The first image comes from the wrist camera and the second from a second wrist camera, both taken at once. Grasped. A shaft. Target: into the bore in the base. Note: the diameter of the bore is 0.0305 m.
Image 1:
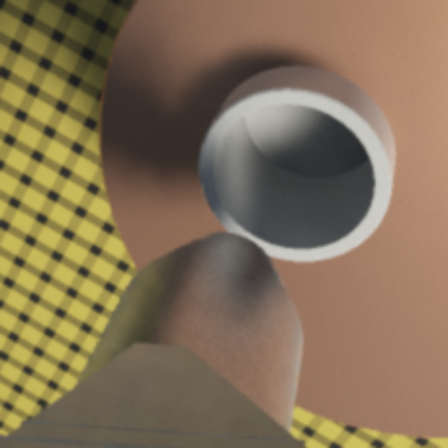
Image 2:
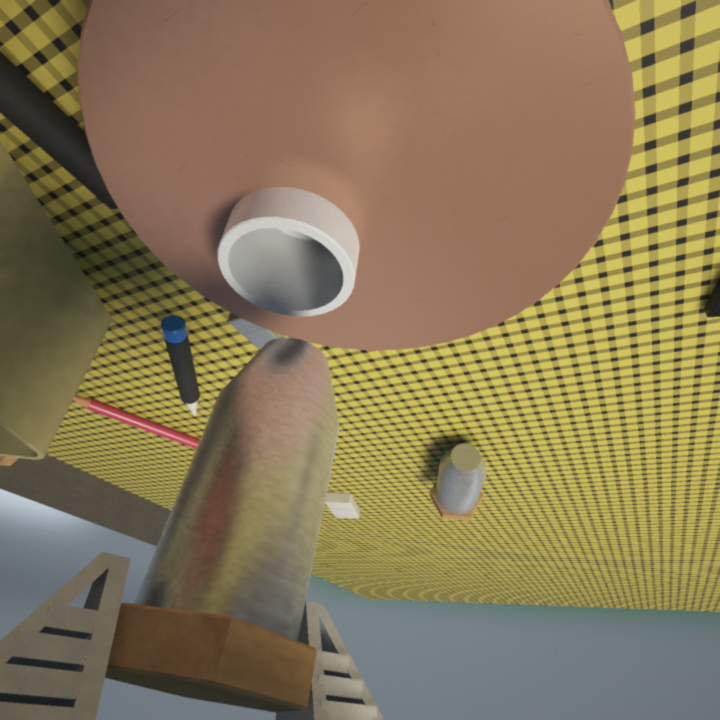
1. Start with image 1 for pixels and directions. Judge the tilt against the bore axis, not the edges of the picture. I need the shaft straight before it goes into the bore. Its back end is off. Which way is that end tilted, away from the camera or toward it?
Toward the camera.
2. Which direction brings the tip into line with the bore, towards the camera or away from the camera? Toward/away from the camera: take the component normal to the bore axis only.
Towards
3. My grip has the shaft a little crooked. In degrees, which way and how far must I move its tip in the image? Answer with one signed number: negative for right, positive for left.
-2°
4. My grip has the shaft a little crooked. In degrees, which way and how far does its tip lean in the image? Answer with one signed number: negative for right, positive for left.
2°
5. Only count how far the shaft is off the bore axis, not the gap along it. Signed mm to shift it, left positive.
-5.1 mm
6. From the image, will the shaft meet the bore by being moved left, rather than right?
No
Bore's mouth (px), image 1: (292, 179)
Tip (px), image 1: (226, 278)
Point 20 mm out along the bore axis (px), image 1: (273, 234)
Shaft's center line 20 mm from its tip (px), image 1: (205, 340)
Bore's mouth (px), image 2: (286, 273)
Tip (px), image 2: (294, 360)
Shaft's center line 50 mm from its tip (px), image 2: (238, 550)
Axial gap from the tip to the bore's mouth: 18.3 mm
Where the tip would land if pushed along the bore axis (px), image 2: (306, 308)
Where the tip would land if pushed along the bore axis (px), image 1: (246, 226)
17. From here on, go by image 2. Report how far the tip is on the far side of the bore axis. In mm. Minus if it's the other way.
12.1
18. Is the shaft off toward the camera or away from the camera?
away from the camera
